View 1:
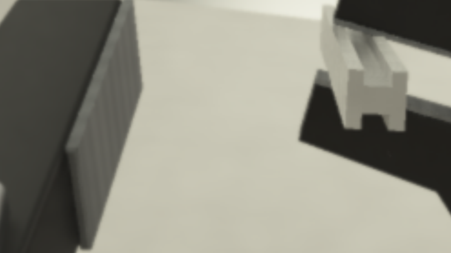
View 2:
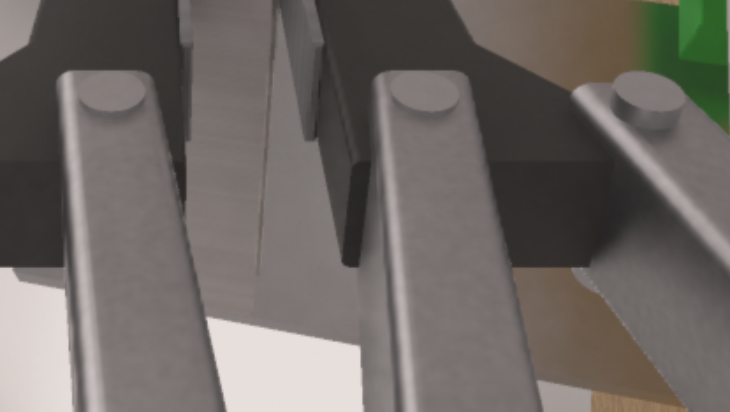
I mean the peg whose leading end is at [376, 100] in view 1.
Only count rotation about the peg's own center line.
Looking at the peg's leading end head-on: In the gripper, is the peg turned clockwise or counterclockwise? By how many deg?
Counterclockwise, 13 degrees

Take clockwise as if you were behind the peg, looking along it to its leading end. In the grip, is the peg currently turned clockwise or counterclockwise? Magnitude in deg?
Clockwise, 13 degrees
